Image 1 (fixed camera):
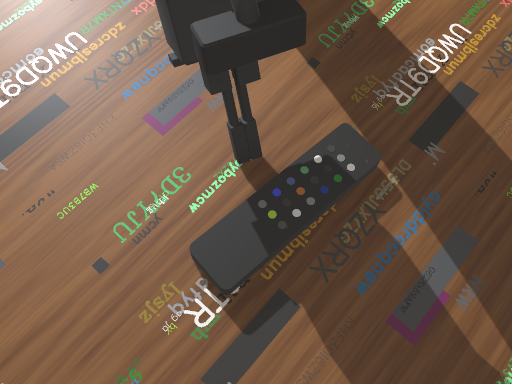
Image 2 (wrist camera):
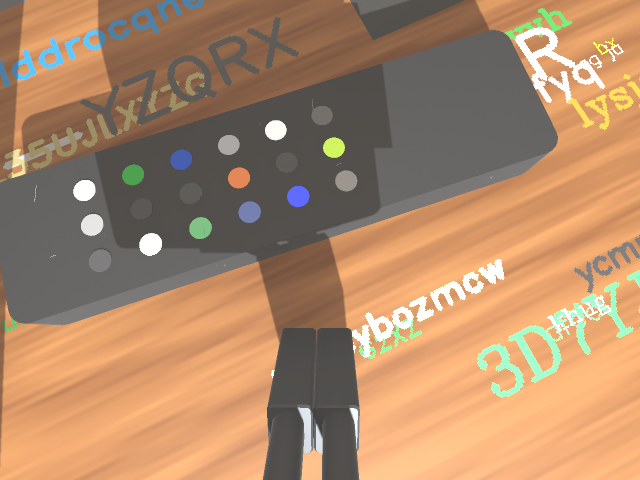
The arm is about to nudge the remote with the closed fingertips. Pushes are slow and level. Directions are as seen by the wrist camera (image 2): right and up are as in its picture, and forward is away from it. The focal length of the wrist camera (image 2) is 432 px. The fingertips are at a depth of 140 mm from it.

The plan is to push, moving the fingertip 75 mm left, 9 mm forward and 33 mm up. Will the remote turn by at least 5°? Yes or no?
Yes
